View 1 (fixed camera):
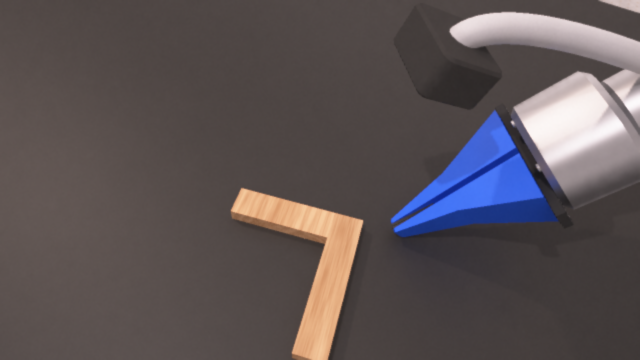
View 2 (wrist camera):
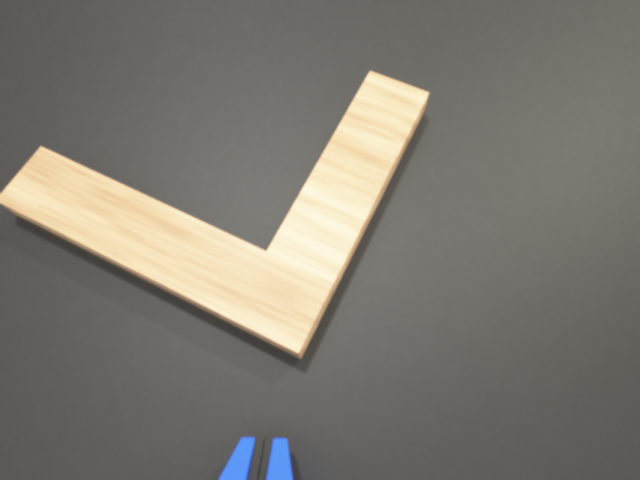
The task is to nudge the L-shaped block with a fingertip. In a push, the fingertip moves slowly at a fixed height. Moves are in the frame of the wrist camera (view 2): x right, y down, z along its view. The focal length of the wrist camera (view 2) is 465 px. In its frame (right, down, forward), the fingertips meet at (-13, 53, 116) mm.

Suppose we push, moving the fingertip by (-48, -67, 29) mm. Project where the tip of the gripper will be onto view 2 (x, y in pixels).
(122, 192)

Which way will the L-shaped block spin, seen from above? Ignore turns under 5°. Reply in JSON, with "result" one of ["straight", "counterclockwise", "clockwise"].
{"result": "clockwise"}

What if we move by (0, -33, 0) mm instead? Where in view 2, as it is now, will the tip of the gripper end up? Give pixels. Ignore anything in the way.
(266, 316)

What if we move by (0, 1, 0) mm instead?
(267, 455)
